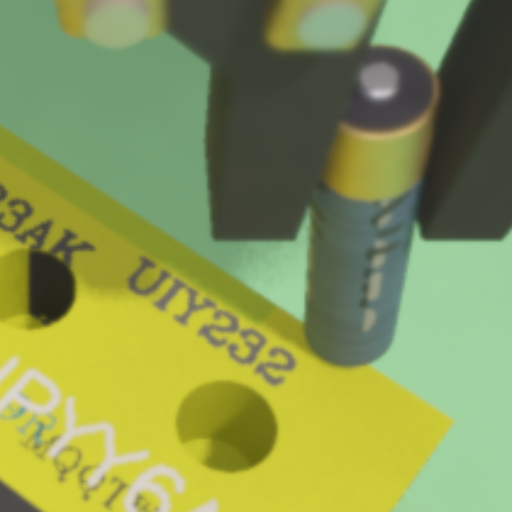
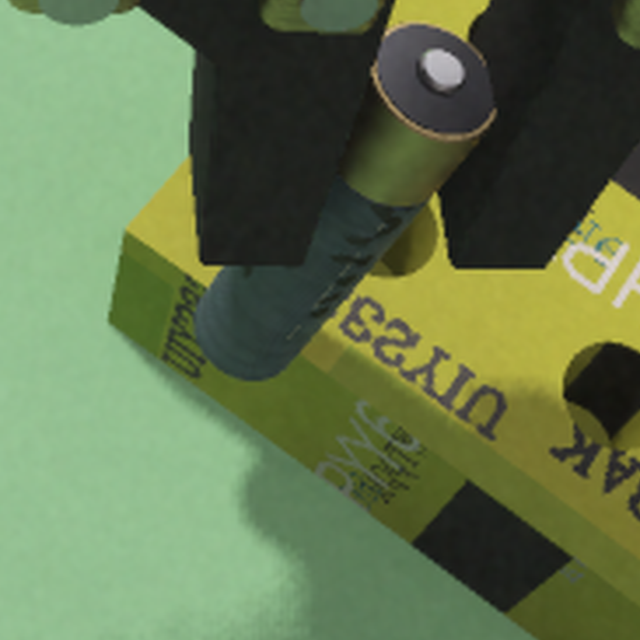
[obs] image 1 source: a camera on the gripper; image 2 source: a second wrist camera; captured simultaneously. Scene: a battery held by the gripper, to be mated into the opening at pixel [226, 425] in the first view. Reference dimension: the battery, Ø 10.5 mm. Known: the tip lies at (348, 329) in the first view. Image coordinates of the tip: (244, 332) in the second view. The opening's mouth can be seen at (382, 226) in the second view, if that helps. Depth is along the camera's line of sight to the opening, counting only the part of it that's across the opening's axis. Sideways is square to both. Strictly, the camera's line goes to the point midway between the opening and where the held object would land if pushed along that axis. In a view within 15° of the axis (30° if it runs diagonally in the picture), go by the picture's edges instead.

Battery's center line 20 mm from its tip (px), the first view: (360, 237)
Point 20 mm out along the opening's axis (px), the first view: (255, 339)
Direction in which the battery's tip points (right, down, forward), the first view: [0.16, 0.47, 0.87]
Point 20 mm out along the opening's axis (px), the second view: (433, 121)
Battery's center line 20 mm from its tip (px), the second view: (320, 233)
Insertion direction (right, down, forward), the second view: [0.00, 0.38, 0.93]
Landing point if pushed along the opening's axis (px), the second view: (243, 336)
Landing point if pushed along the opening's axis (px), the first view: (347, 333)
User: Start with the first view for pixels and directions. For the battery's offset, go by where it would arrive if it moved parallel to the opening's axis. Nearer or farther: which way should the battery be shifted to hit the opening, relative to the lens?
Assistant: Nearer
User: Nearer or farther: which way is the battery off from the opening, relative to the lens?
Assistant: Farther
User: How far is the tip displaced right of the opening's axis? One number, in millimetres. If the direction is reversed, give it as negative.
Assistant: 8.8
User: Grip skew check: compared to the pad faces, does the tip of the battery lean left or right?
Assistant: Right
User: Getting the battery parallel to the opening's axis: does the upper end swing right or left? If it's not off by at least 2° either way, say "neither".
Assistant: Right
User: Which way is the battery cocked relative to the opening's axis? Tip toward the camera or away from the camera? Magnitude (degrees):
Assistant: Away, 5°
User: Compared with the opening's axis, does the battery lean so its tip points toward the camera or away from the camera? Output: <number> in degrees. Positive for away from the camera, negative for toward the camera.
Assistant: 5
